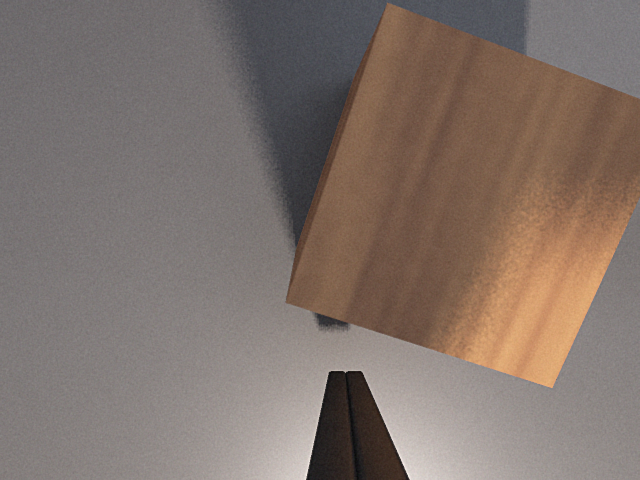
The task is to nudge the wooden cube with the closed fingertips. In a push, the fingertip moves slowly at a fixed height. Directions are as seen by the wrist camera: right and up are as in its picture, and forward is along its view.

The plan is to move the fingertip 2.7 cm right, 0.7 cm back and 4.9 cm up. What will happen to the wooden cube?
It slides, and turns counterclockwise by about 25° (seen from above).
